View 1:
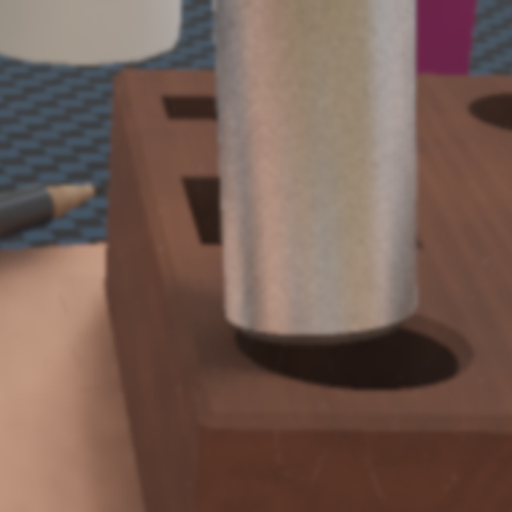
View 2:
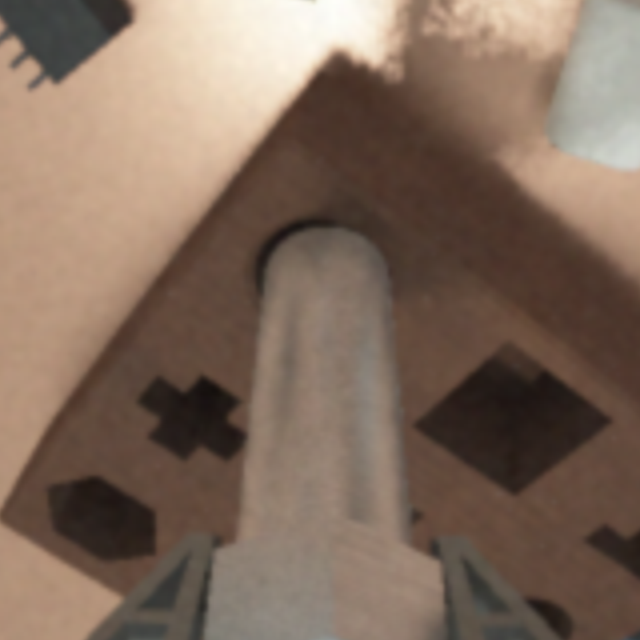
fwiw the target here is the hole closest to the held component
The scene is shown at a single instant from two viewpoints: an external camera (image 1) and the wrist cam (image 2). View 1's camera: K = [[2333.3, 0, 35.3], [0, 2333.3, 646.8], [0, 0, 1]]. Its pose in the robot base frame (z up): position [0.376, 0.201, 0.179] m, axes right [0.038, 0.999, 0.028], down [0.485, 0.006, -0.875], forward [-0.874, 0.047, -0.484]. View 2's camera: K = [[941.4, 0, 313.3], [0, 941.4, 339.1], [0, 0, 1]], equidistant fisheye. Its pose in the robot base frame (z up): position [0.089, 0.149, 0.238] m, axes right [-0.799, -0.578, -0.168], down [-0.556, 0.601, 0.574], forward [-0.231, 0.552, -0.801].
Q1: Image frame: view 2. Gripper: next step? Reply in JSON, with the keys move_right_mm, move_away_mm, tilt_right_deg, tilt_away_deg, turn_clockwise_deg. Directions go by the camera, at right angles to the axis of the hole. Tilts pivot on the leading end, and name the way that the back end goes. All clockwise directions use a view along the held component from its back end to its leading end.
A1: {"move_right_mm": -1.7, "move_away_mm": 5.2, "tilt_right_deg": -8, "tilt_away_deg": 3, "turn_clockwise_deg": 0}
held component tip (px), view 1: x=321, y=322
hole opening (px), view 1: x=353, y=344
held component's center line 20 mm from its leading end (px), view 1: x=318, y=191
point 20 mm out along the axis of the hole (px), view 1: x=366, y=218
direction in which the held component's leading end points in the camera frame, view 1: [0.07, 0.92, 0.38]
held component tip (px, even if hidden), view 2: x=327, y=276
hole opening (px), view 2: x=317, y=283
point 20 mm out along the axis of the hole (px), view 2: x=302, y=330
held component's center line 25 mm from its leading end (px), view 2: x=326, y=338
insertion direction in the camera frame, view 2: [0.17, -0.57, 0.80]
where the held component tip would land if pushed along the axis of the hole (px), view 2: x=329, y=268
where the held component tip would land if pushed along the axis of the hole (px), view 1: x=319, y=345
